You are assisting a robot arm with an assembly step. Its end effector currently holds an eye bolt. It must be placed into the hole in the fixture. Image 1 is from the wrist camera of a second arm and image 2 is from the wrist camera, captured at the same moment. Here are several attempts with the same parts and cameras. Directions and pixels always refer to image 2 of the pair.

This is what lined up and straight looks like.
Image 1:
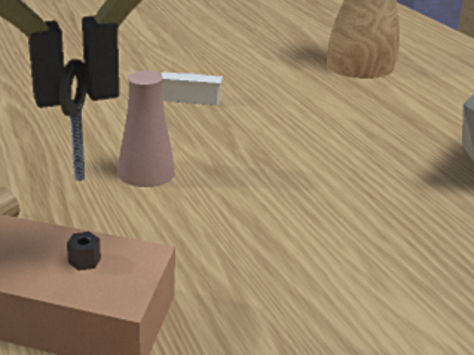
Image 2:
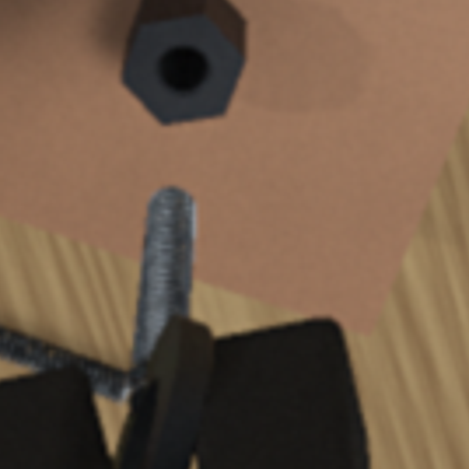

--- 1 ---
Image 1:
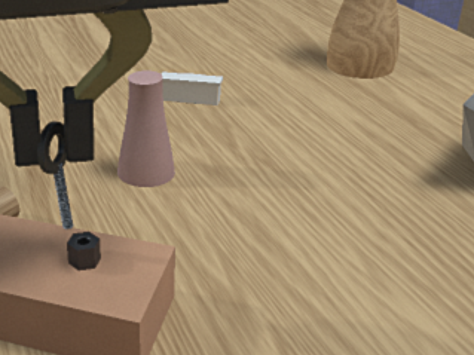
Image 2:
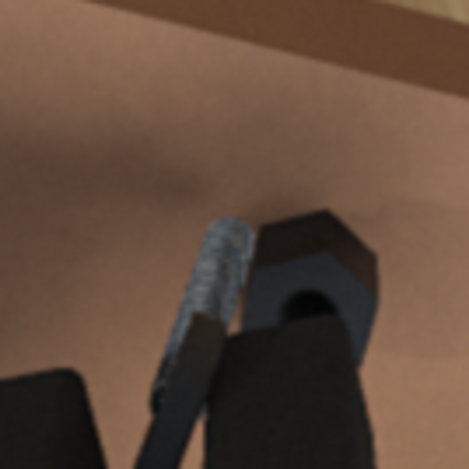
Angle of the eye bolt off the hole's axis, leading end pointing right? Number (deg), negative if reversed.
4.7
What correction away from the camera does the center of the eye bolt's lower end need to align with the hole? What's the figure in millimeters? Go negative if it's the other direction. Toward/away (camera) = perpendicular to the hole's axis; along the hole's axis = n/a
6.6
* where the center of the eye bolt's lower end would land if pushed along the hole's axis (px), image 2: (230, 234)
